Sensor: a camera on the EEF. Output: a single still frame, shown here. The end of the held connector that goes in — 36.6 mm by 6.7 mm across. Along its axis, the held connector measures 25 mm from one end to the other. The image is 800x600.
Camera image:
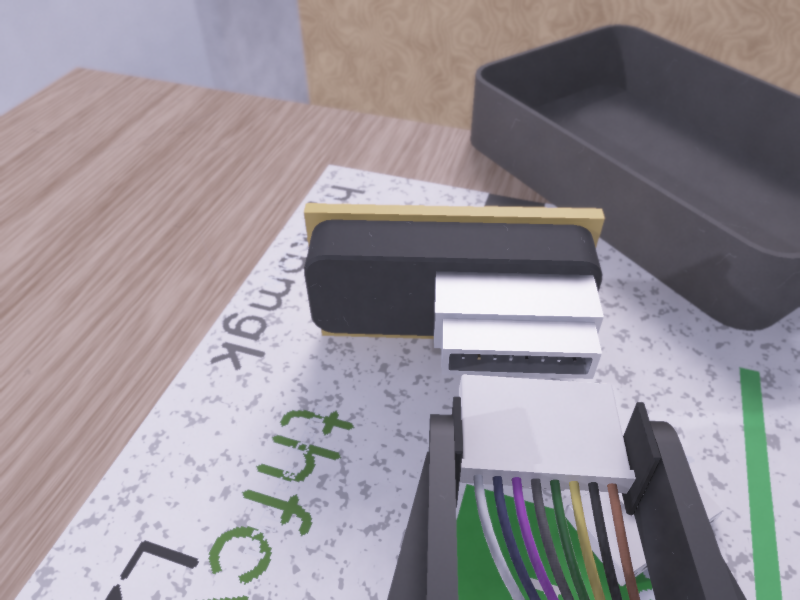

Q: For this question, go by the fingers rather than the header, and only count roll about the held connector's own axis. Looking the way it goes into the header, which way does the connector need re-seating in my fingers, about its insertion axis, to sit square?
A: Counterclockwise
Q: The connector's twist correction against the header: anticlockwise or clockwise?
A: The twist correction is anticlockwise.
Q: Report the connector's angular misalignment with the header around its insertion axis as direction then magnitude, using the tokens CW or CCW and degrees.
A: CW 2.9
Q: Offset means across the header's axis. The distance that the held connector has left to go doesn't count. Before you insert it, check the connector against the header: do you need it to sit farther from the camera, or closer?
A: Farther
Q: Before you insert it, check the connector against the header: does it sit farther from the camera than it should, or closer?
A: Closer
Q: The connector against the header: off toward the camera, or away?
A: toward the camera
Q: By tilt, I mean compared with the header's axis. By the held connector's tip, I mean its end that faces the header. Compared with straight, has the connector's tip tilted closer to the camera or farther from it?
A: Closer to the camera.
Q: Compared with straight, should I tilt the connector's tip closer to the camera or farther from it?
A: Farther from the camera.
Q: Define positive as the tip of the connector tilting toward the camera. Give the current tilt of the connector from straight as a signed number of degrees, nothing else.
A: 2.7
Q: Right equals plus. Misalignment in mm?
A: 3 mm
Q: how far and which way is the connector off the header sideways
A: 3 mm right
